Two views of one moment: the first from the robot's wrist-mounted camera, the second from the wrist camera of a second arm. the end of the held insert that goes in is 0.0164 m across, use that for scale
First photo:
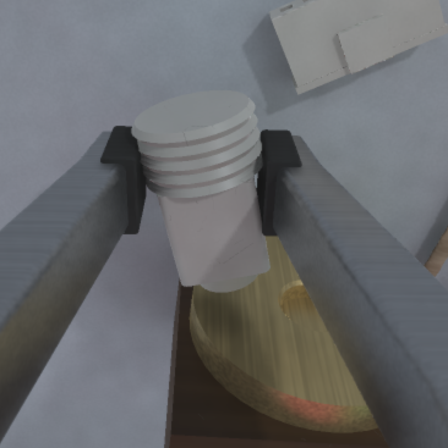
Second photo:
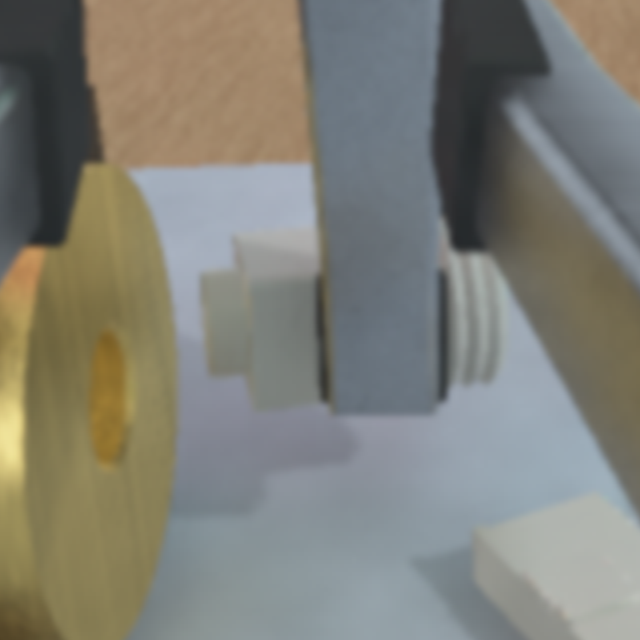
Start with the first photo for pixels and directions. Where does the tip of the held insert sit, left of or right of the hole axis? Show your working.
Leading end at (228, 272), hole at (315, 304)
Gap along the axis ≈ 7.2 mm
Pushed straight in, it lands at (225, 294)
Its miss has a component of 90.7 px left
Scale that way ≈ 3.89 px/mm
Offset = 90.7 / 3.89 = 23.3 mm
So: left

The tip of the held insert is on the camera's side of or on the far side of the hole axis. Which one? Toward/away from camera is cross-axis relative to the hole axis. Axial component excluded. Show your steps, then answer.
The first photo: leading end at (228, 272), hole at (315, 304)
The second photo: leading end at (205, 324), hole at (113, 396)
Let g be the gap along the axis, d the offset away from the first photo's camera, and s the offset to the right in the first photo
s ≈ -23.3 mm
In the first photo it looks 1.1 mm out along the axis: 0.78 g + 0.62 d + 0.06 s = 1.1
In the second photo it looks -10.5 mm across the axis (down is positive): 0.97 d + 0.25 s = -10.5
Solving: g = 7.0 mm, d = -4.8 mm
So: camera's side

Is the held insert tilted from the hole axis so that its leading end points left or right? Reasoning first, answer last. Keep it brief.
Leading end at (228, 272)
30 mm back along its center line: (204, 165)
If it were straight, that would be at (247, 167)
The difference has a component of 42.3 px left
At about 4.39 px/mm, that's 42.3 / 4.39 = 9.6 mm
Its rear end leans asin(9.6 / 30) = 19° that way, so its leading end points right
So: right
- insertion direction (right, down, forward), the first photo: [-0.15, 0.86, 0.48]
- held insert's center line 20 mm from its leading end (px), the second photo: (336, 311)
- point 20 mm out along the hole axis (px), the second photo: (257, 395)
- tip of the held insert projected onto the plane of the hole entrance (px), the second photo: (159, 325)

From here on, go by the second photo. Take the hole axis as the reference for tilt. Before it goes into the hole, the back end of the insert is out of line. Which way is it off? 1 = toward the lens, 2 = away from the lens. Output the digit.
2
